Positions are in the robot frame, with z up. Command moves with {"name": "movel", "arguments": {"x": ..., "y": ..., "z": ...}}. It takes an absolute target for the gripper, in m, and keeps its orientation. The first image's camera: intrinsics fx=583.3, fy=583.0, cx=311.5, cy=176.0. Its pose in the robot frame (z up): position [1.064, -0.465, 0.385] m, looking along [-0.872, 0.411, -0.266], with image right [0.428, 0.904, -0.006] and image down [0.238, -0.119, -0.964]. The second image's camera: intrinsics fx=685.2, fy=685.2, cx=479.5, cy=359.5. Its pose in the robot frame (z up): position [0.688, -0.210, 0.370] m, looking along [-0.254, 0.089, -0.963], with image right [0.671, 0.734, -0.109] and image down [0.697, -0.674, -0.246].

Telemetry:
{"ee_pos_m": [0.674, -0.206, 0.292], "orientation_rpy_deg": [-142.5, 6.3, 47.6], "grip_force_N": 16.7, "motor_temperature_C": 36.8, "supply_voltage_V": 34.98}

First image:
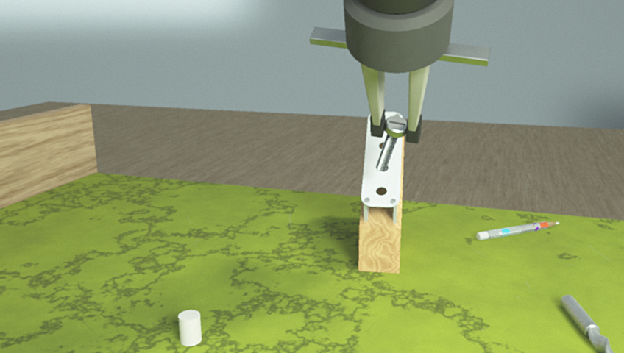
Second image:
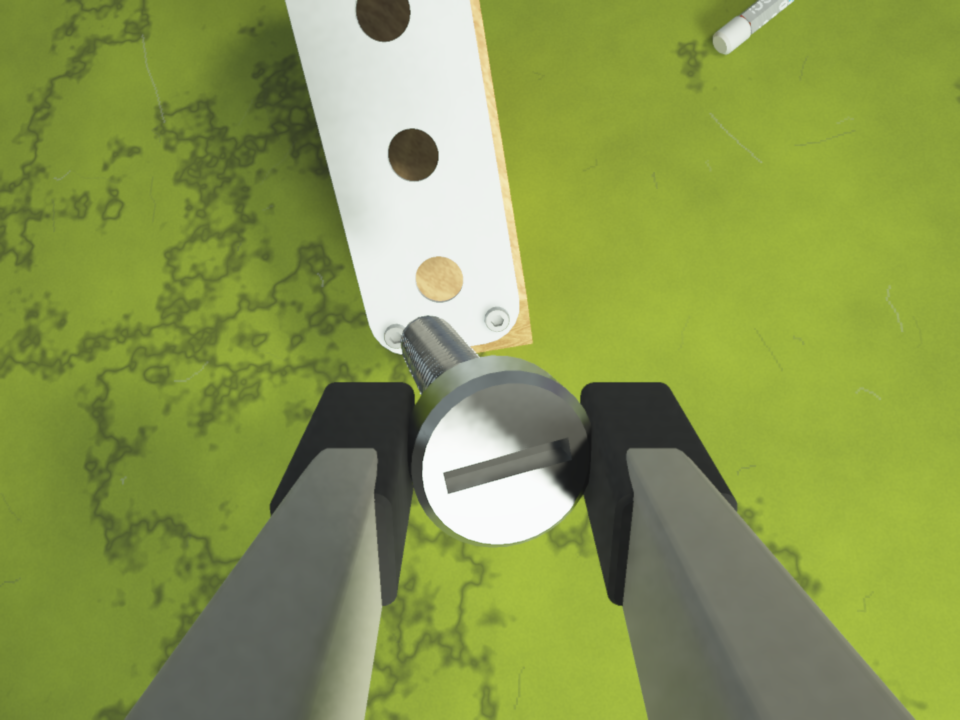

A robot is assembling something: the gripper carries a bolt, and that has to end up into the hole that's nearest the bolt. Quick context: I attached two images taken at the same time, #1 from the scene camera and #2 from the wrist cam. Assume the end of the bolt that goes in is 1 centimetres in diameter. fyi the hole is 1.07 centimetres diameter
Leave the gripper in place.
{"name": "movel", "arguments": {"x": 0.674, "y": -0.206, "z": 0.292}}
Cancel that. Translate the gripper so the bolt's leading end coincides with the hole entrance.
{"name": "movel", "arguments": {"x": 0.656, "y": -0.193, "z": 0.265}}
